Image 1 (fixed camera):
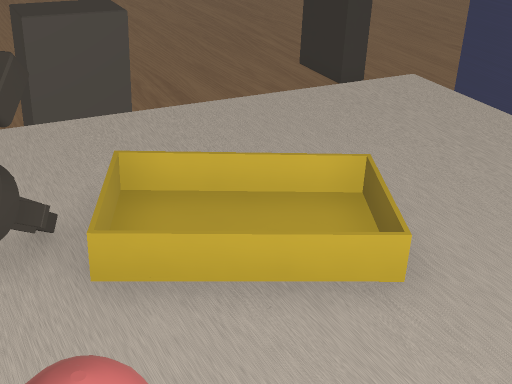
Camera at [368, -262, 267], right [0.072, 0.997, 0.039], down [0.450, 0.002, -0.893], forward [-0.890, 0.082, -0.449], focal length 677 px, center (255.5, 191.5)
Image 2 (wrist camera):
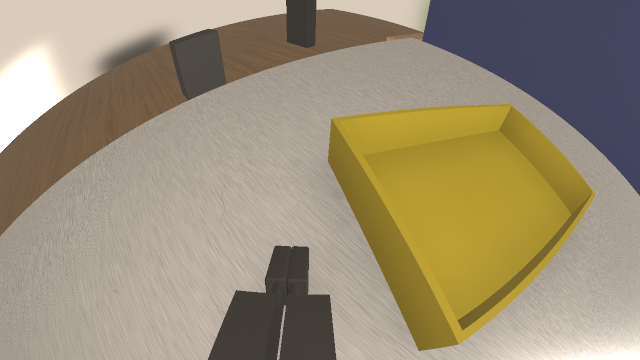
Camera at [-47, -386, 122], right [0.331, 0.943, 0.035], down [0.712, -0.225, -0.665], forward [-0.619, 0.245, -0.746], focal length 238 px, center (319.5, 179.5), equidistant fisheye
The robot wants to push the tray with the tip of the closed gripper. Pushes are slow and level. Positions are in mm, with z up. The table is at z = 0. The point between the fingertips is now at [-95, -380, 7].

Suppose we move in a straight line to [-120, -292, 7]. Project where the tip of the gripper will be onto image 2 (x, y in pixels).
[408, 183]

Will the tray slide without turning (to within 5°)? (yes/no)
no
